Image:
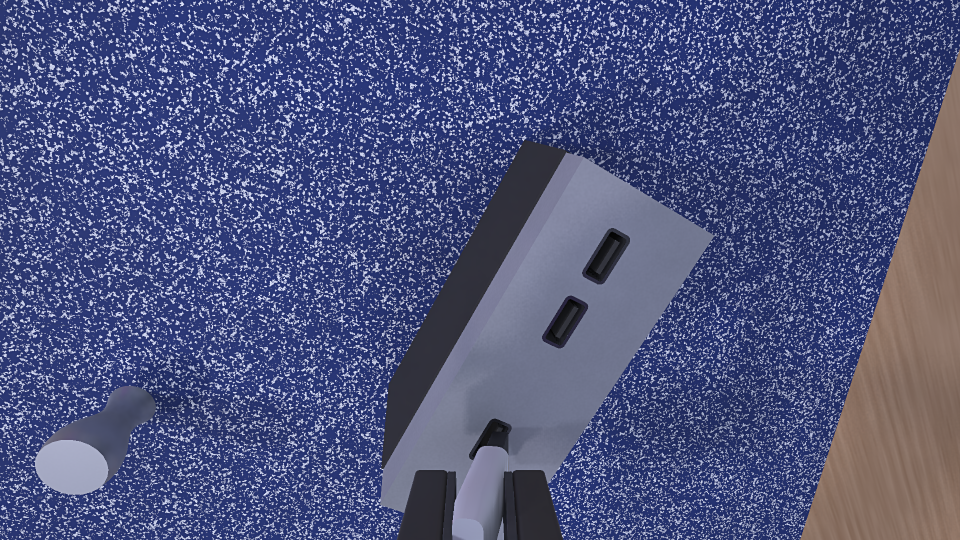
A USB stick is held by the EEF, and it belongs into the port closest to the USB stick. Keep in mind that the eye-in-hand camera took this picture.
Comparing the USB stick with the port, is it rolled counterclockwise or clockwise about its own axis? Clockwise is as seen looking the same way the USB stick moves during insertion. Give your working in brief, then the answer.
Across its leading end, its midline runs from (492, 451) to (508, 453)
Matched to the port, that would run from (493, 447) to (507, 456)
So it's rolled about 29° counterclockwise
=> Counterclockwise

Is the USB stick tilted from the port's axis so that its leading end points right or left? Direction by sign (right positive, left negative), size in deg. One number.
15

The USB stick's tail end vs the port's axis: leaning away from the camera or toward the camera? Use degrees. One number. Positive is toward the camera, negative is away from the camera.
17

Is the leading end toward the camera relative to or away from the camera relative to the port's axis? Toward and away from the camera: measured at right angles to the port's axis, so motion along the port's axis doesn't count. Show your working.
Leading end at (500, 452), port at (490, 441)
Gap along the axis ≈ 3.6 mm
Pushed straight in, it lands at (498, 444)
Its miss has a component of 4.3 px away from the camera
Scale that way ≈ 2.96 px/mm
Offset = 4.3 / 2.96 = 1.5 mm
=> Away

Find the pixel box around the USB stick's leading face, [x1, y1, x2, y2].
[492, 430, 508, 474]

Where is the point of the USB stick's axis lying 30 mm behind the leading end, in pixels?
(478, 513)

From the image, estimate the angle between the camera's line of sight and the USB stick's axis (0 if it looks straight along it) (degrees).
27 deg
